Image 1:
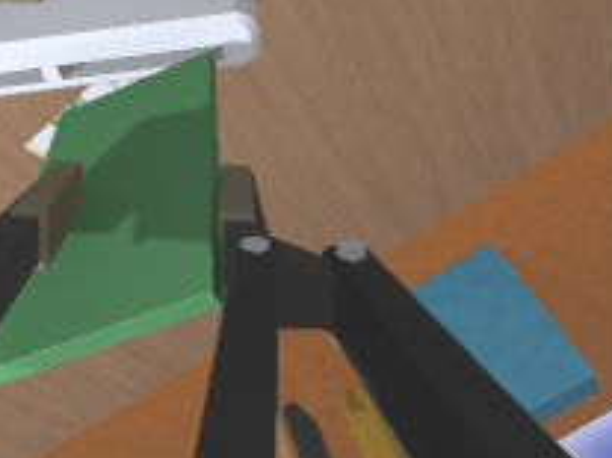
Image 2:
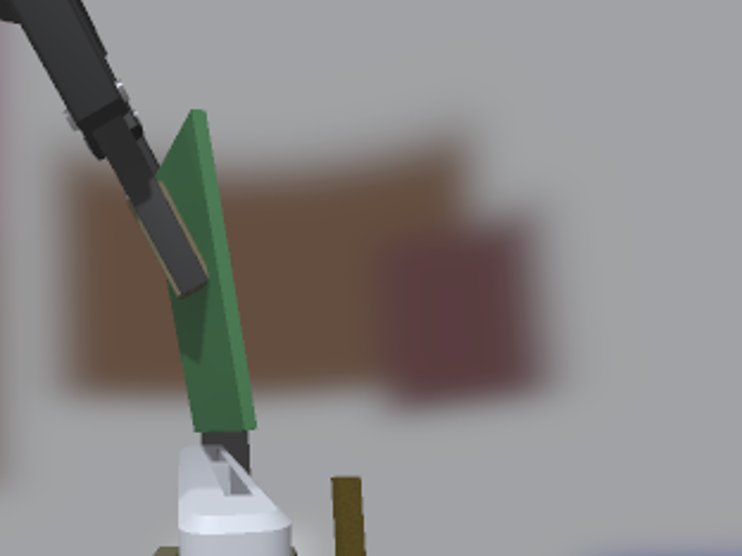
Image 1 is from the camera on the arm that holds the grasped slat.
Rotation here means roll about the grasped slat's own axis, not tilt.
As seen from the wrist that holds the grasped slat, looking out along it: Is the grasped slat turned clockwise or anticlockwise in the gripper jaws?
anticlockwise
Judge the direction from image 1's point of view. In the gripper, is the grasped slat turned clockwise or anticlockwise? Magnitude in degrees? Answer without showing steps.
anticlockwise, 26°
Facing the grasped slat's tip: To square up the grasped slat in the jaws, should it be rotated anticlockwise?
yes
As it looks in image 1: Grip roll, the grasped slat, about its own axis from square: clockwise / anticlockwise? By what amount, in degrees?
anticlockwise, 26°
